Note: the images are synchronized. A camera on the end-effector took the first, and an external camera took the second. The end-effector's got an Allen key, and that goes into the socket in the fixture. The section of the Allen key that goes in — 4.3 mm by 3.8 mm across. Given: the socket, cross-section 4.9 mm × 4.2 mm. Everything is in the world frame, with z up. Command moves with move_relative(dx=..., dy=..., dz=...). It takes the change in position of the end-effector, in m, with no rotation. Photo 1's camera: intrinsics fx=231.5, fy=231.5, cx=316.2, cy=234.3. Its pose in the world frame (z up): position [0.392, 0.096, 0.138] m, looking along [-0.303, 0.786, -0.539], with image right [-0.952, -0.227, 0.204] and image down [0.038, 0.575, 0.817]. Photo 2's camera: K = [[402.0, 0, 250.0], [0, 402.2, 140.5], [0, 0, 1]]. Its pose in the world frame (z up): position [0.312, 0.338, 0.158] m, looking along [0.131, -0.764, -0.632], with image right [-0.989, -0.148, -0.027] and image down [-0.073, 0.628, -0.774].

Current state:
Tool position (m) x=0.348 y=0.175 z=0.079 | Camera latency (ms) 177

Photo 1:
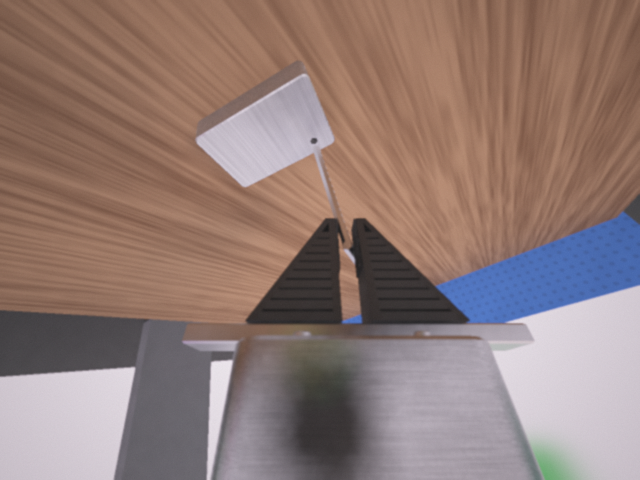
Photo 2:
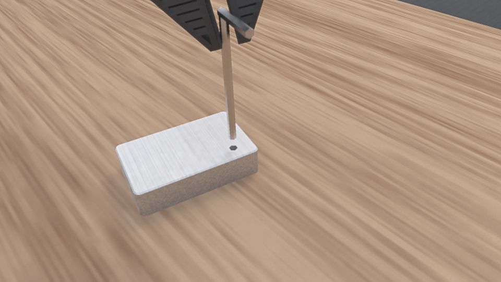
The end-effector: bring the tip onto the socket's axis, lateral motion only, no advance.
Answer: move_relative(dx=0.000, dy=0.000, dz=0.000)

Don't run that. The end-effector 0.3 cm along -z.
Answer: move_relative(dx=0.000, dy=0.000, dz=-0.003)
